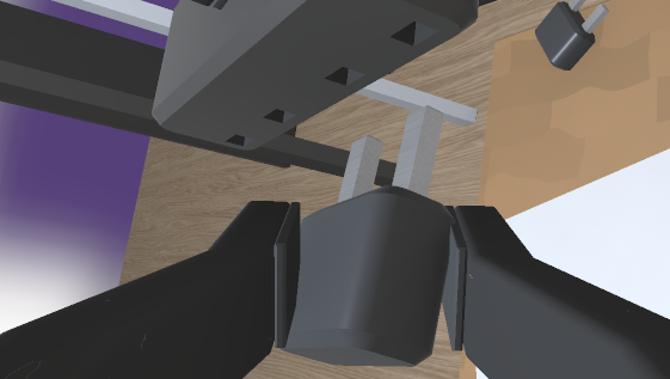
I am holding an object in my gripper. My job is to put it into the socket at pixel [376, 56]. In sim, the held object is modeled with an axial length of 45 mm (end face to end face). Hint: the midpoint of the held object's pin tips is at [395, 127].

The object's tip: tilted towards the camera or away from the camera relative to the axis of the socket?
Away
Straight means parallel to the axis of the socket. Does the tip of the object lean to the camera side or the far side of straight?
It leans to the far side, by 4°.
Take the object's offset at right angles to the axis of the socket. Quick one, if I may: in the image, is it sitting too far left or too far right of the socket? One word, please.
right
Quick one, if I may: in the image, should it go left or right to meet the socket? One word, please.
left
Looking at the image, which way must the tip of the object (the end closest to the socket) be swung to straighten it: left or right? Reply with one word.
left
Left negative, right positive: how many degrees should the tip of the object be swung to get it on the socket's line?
-7°
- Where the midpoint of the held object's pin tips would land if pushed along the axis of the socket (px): [396, 114]
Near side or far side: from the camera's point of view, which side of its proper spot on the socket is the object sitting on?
Far side
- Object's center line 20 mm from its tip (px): [373, 222]
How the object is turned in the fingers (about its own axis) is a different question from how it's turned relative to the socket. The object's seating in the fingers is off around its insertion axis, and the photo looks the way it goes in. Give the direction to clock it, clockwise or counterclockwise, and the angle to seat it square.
counterclockwise, 30°
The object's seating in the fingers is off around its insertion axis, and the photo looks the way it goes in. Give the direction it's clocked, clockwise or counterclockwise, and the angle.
clockwise, 30°
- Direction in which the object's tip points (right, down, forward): [0.21, -0.90, 0.39]
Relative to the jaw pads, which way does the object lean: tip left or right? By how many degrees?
11° right
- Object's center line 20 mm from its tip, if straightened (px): [385, 226]
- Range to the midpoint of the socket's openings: 12.6 cm
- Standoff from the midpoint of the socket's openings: 2.7 mm
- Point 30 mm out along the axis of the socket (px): [357, 233]
